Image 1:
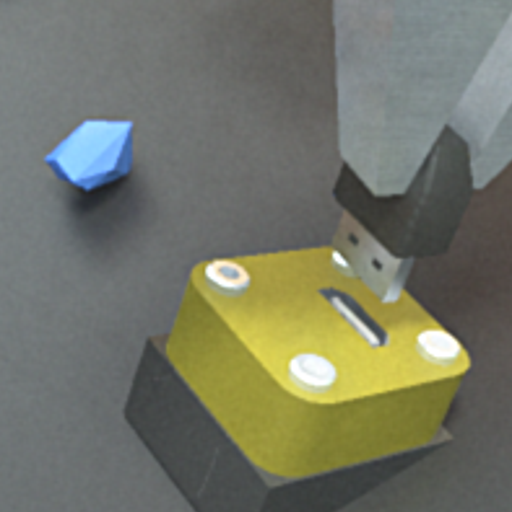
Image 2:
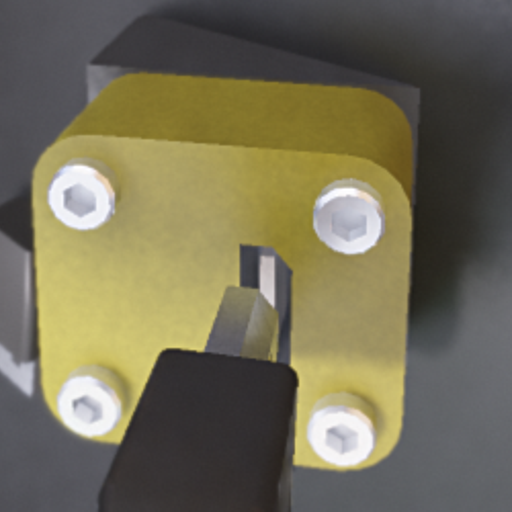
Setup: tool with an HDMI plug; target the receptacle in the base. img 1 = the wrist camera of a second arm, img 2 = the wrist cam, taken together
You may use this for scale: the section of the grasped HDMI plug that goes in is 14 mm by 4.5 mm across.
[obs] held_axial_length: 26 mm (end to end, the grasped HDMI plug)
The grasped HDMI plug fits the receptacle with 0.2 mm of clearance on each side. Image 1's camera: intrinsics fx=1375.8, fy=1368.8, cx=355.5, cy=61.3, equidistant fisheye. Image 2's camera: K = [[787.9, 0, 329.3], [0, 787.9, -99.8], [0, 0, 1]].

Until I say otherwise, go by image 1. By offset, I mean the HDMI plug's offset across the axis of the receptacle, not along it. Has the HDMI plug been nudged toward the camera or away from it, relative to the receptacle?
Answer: Away from it
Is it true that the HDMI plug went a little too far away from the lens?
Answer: Yes
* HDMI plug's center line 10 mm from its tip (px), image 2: [222, 463]
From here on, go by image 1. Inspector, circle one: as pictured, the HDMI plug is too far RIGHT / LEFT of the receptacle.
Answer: Left
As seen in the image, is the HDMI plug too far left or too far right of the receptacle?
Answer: Too far left
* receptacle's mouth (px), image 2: [265, 315]
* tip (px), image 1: [367, 273]
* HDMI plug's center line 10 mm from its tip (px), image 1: [389, 219]
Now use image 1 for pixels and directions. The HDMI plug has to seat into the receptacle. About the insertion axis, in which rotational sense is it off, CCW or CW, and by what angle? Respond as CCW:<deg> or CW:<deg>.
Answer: CW:2
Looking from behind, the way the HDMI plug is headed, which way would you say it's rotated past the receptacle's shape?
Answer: Clockwise.
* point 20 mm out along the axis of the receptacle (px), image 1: [402, 207]
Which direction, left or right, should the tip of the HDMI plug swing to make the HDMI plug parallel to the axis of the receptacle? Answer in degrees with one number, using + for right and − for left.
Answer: 0
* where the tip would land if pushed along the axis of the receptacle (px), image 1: [351, 310]
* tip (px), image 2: [250, 359]
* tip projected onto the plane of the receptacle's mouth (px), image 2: [266, 302]
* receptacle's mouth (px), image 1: [356, 316]
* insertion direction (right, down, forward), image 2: [0.11, -0.19, 0.98]
